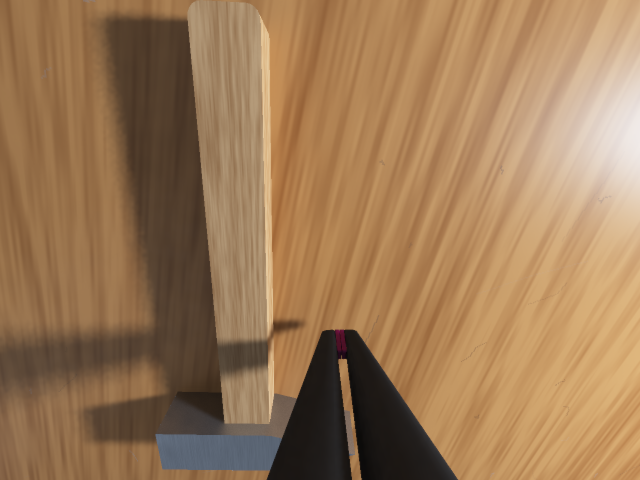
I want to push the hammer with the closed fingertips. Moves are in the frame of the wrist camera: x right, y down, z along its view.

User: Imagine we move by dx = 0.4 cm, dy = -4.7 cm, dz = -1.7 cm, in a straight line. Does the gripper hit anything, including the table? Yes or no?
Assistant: No
